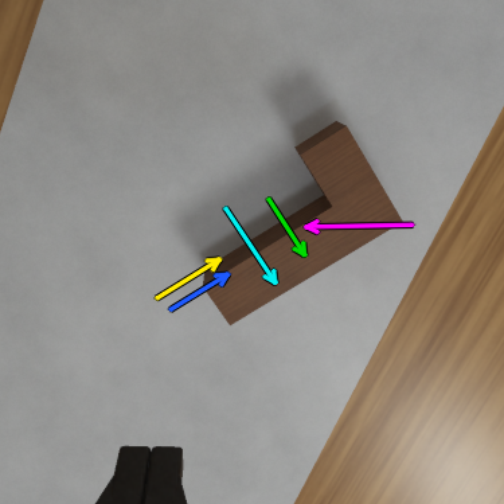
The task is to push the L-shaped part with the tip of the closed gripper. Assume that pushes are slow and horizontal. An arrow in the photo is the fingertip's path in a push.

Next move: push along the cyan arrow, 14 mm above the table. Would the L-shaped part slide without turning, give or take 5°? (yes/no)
no
